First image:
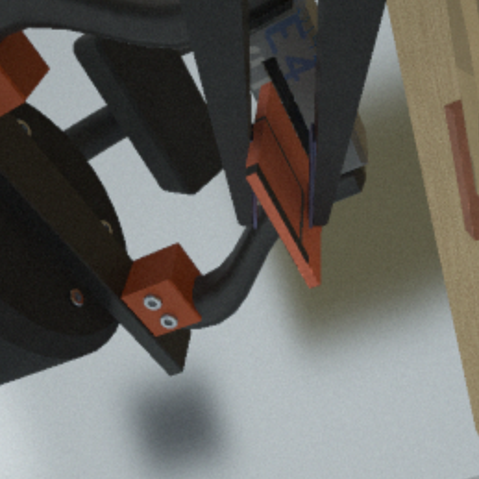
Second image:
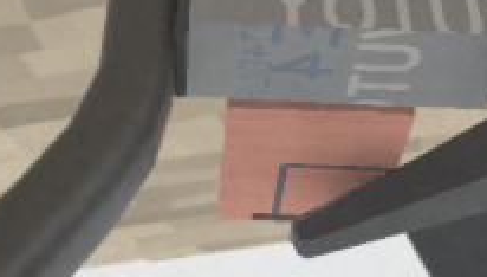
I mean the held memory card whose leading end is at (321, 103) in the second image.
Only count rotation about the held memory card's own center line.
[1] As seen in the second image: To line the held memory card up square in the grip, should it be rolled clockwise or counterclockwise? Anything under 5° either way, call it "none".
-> Counterclockwise
